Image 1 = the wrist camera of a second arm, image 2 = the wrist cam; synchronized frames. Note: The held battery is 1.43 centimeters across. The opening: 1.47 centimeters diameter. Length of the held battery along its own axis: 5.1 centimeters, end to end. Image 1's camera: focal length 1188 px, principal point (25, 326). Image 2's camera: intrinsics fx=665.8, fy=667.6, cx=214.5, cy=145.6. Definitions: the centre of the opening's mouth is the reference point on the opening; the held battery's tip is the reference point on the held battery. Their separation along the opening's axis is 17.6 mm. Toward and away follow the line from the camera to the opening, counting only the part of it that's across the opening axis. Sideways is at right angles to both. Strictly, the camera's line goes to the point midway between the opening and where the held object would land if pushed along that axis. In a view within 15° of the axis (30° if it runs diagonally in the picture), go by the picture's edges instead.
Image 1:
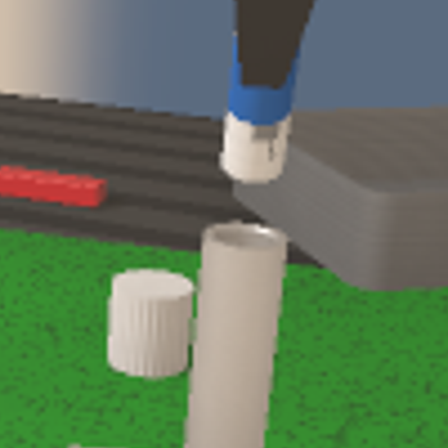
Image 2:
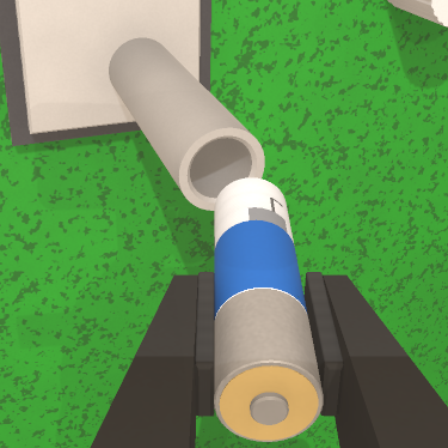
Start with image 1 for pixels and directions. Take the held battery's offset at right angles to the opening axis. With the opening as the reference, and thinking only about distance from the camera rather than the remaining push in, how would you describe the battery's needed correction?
Further from the camera
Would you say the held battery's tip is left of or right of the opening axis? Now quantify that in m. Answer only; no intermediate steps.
0.0002 m left
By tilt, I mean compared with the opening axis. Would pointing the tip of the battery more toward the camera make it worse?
No
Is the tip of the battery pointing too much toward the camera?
No
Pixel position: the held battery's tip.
(252, 165)
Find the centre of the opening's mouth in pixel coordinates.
(245, 235)
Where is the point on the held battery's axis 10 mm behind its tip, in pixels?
(256, 130)
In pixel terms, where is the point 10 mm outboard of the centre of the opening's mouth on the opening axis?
(249, 196)
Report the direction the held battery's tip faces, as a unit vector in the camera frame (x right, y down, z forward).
[0.03, 0.73, 0.68]
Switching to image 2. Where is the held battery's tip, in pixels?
(250, 208)
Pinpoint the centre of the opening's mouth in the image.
(222, 170)
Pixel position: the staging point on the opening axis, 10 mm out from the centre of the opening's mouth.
(239, 191)
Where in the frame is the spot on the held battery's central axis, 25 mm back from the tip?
(257, 286)
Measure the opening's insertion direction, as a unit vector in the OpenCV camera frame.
[-0.34, -0.40, 0.85]
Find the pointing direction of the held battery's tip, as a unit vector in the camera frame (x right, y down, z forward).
[0.00, -0.42, 0.91]
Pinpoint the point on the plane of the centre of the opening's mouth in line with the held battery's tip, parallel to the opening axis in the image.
(219, 169)
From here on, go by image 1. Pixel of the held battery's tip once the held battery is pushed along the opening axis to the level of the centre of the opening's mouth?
(244, 236)
